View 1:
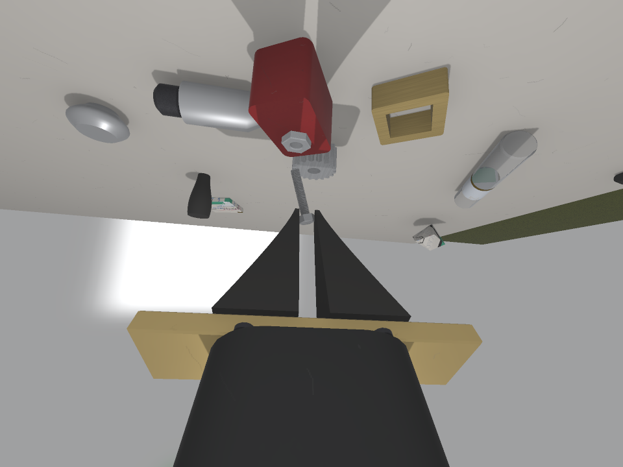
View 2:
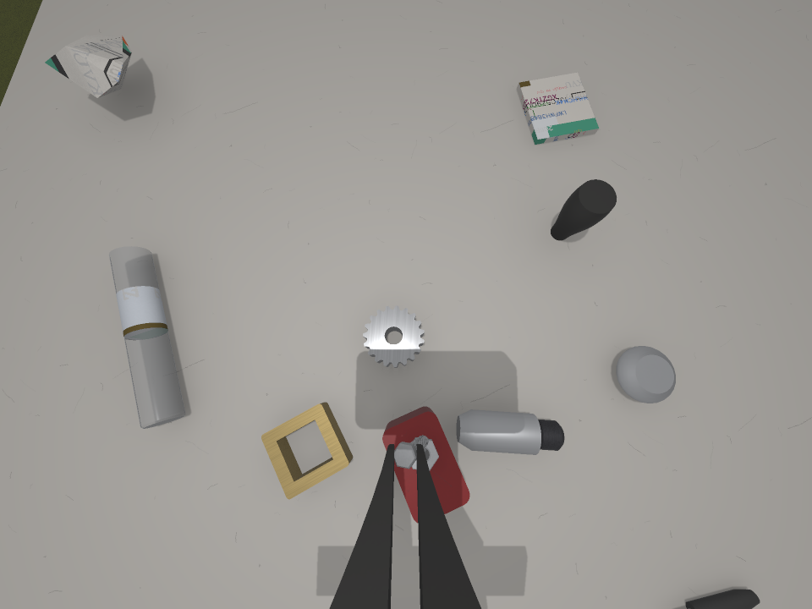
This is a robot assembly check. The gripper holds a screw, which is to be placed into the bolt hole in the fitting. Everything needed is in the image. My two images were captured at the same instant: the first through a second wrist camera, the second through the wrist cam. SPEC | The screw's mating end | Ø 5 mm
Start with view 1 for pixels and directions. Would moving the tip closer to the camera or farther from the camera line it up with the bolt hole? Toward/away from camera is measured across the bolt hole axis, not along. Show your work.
View 1: tip at [294, 170], bolt hole at [296, 146]
View 2: tip at [423, 441], bolt hole at [422, 455]
Let g be the gap along the axis, d the offset away from view 1's camera, and s the offset to the right in view 1
s ≈ 0.2 mm
In view 1 it looks 12.3 mm out along the axis: 0.86 g + 0.51 d = 12.3
In view 2 it looks -5.4 mm out along the axis: 0.22 g - 0.95 d - 0.22 s = -5.4
Solving: g = 9.6 mm, d = 7.9 mm
So: Closer
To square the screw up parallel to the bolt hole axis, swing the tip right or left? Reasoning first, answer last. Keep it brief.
Tip at [294, 170]
20 mm back along its center line: [303, 205]
If it were straight, that would be at [292, 205]
The difference has a component of 10.6 px right
At about 1.9 px/mm, that's 10.6 / 1.9 = 5.6 mm
Its back end leans asin(5.6 / 20) = 16° that way, so its tip points left
So: Right
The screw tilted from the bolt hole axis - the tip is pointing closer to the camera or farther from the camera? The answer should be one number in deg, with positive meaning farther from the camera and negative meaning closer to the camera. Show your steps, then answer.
Tip at [294, 170]
20 mm back along its center line: [303, 205]
If it were straight, that would be at [292, 205]
The difference has a component of 0.0 px farther from the camera
At about 0.59 px/mm, that's 0.0 / 0.59 = 0.0 mm
Its back end leans asin(0.0 / 20) = 0° that way
So: 0
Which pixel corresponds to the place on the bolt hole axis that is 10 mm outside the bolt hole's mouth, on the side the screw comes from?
[294, 164]
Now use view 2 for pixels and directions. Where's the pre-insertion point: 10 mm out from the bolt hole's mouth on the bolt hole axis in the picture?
[423, 460]
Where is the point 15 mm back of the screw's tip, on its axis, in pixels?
[414, 447]
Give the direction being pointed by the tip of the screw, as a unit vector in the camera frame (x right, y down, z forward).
[0.28, 0.20, 0.94]
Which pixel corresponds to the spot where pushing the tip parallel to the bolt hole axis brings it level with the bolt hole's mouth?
[422, 437]
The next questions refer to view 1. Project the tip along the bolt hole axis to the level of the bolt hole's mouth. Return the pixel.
[296, 153]
